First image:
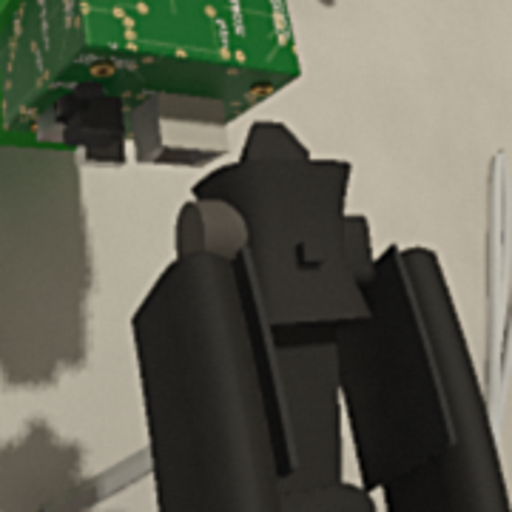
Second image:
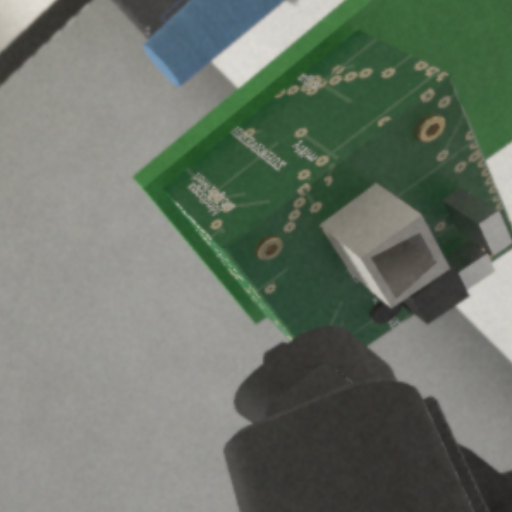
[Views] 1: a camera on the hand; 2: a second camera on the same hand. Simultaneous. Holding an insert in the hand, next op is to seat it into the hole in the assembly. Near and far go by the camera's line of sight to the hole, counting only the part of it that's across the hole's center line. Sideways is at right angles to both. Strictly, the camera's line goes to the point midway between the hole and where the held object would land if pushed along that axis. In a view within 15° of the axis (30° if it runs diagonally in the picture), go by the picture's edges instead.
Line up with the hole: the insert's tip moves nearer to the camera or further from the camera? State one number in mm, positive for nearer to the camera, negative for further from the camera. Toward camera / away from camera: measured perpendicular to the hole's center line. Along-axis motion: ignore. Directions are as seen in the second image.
-4.6
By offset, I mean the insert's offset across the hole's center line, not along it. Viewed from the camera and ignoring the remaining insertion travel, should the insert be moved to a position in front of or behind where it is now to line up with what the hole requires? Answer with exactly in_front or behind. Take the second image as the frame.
behind
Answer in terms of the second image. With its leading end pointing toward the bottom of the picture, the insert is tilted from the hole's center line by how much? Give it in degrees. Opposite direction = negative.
-0.4
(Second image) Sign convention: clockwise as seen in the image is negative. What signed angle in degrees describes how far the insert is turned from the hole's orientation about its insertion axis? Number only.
8.7
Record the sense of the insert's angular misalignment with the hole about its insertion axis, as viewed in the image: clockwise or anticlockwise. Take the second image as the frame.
anticlockwise
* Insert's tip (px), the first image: (263, 125)
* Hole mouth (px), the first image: (182, 157)
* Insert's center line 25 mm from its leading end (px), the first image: (284, 280)
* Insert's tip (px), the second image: (280, 352)
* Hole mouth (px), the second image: (405, 263)
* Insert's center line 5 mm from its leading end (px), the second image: (298, 372)
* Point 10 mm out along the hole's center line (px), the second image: (454, 301)
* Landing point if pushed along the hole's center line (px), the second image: (274, 345)
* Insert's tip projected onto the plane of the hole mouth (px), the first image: (261, 114)
